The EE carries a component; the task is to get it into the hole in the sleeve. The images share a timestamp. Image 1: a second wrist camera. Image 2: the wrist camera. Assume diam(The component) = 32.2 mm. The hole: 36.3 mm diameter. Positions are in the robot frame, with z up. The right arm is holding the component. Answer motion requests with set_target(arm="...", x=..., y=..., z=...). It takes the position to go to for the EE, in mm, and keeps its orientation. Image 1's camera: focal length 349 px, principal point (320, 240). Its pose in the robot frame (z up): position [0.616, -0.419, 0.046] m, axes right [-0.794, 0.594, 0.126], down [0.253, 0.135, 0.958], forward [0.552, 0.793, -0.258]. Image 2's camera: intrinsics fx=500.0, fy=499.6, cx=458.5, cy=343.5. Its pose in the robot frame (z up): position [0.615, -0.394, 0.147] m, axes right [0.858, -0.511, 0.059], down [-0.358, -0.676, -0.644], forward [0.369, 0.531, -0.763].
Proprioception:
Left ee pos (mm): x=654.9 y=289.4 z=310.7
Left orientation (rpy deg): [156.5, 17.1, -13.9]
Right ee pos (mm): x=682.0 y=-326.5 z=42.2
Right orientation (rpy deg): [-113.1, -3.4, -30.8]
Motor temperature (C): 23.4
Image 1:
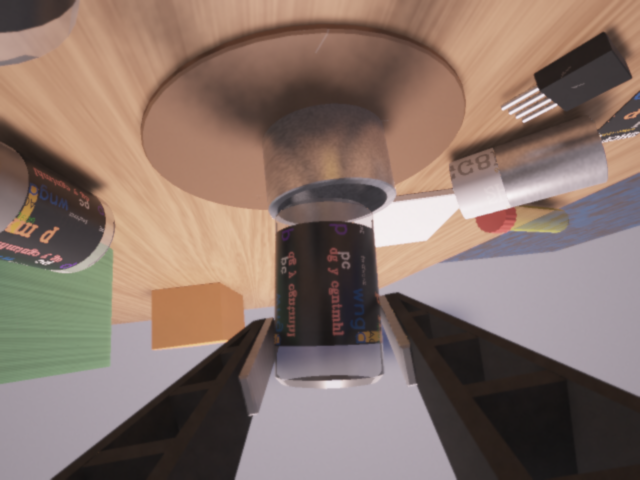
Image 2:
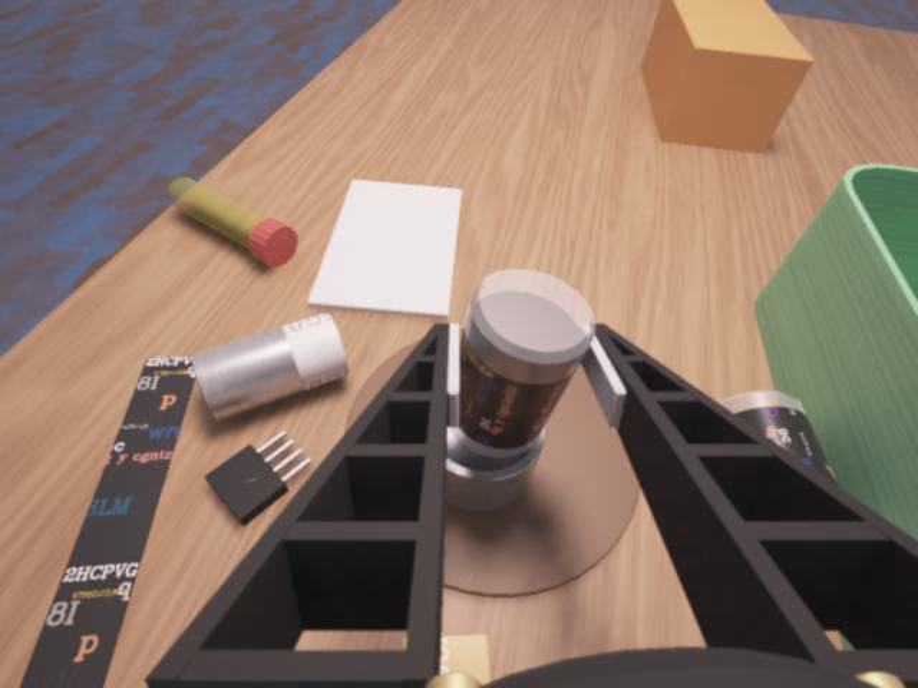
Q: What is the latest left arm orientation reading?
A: [156.5, 17.1, -13.9]
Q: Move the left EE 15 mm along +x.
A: set_target(arm="left", x=669.9, y=289.4, z=310.7)
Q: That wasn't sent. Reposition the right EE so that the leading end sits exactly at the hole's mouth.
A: set_target(arm="right", x=678.8, y=-325.8, z=40.7)
